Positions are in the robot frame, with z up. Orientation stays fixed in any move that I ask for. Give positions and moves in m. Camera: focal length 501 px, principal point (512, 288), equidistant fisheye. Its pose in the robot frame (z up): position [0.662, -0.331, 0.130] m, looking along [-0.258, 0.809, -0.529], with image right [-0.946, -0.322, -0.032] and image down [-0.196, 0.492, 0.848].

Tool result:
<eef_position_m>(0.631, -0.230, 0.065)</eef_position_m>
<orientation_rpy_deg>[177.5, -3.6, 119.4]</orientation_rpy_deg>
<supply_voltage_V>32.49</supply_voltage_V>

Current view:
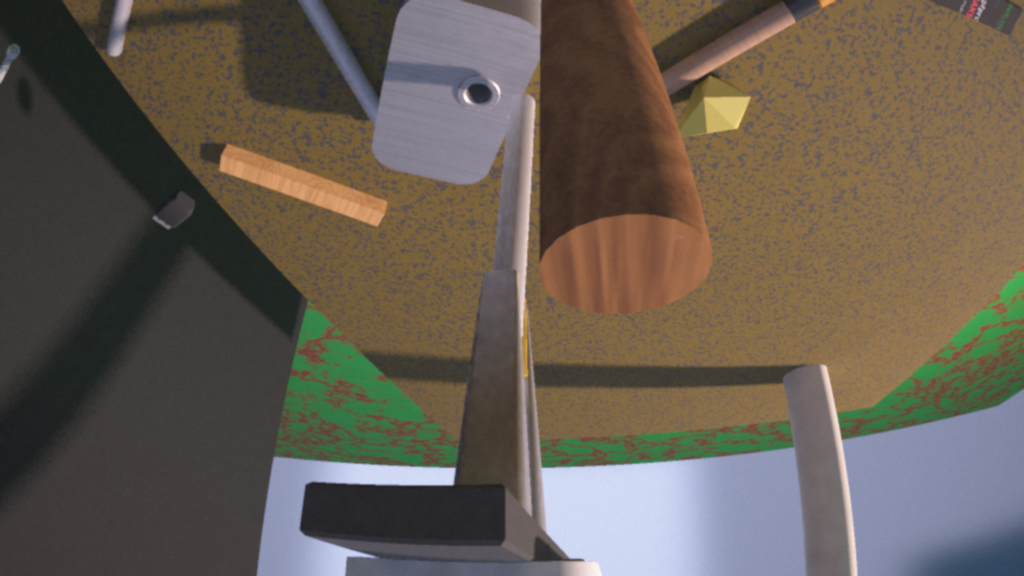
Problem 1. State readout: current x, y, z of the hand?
(0.631, -0.230, 0.065)
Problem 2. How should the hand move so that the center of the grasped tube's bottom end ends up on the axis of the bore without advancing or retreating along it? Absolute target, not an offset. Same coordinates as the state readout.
(0.644, -0.222, 0.065)
